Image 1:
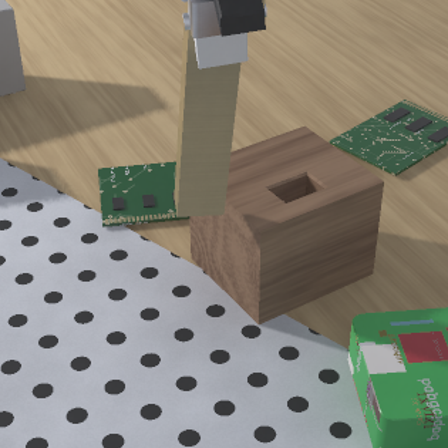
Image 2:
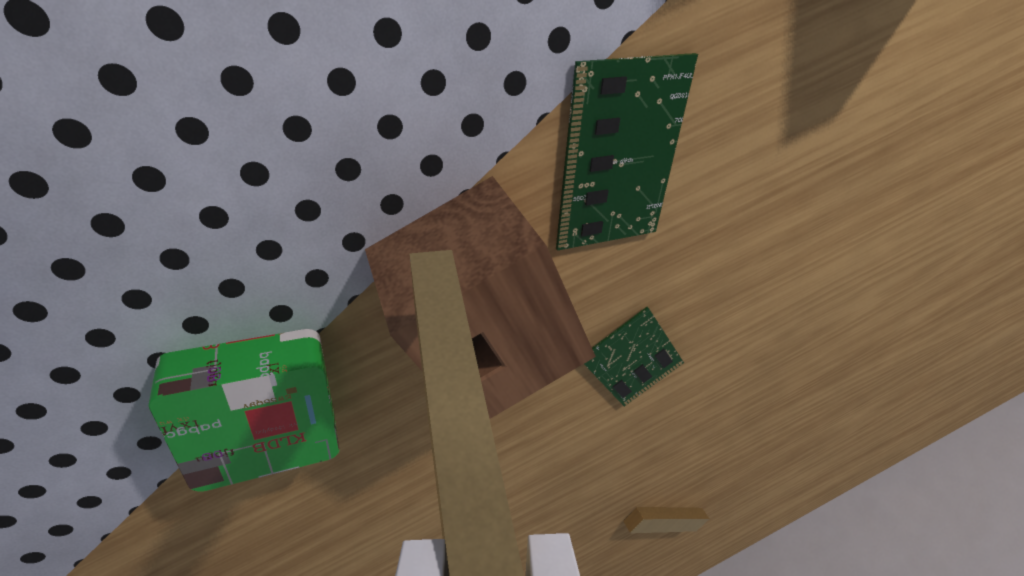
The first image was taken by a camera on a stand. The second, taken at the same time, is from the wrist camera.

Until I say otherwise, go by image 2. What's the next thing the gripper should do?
Swing the gripped workpiece's tail end 9° right, pivoting on its tip. Roll it 24° counterclockwise, as seen from its tail end. Move the gripped workpiece 1.9 mm right and 42.0 mm farther from the camera. Then slide it straight in.
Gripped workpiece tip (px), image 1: (198, 206)
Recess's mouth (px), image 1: (296, 187)
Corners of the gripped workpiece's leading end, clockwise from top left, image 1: (174, 198), (220, 196), (224, 215), (177, 217)
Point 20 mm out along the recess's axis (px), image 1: (299, 142)
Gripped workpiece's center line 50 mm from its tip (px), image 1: (208, 95)
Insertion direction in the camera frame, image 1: [0.02, 0.77, 0.64]
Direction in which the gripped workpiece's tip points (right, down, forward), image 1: [-0.06, 0.68, 0.73]
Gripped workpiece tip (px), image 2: (432, 277)
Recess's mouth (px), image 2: (477, 360)
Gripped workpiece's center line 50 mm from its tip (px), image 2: (460, 444)
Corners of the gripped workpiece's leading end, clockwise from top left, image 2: (409, 252), (451, 249), (453, 299), (414, 303)
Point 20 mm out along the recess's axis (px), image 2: (498, 407)
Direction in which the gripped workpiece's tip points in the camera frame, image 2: [-0.22, -0.66, 0.72]
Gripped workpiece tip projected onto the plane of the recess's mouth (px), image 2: (427, 267)
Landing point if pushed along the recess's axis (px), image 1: (199, 217)

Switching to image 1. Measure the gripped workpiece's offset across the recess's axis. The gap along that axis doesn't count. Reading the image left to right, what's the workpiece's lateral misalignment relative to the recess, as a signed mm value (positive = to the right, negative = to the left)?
-36.8 mm
